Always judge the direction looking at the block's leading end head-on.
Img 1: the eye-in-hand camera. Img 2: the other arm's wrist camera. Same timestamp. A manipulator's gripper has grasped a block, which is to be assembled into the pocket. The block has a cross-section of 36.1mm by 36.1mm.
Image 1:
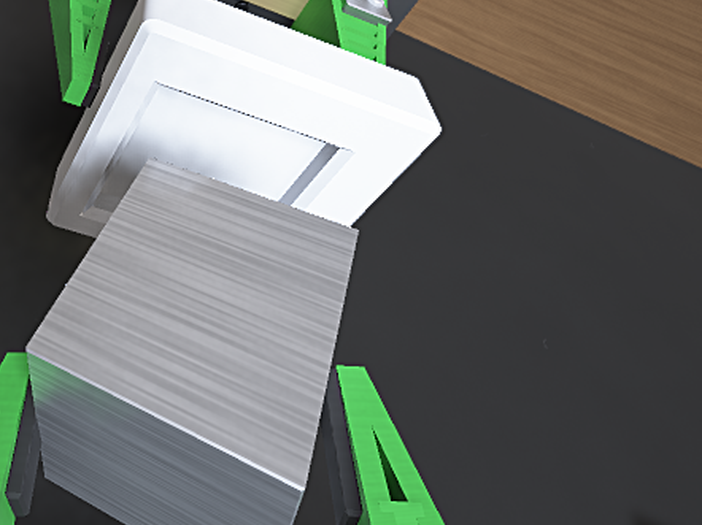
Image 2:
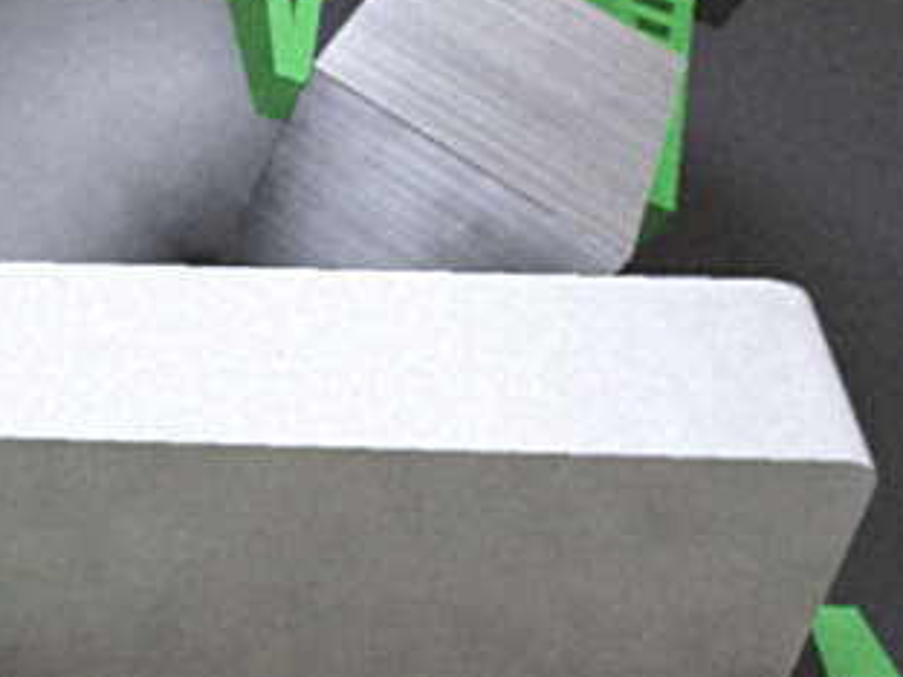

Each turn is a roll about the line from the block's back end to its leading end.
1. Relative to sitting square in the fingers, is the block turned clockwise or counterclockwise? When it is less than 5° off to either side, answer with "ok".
ok
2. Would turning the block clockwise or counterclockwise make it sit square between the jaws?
Clockwise
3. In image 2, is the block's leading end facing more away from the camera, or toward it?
Toward
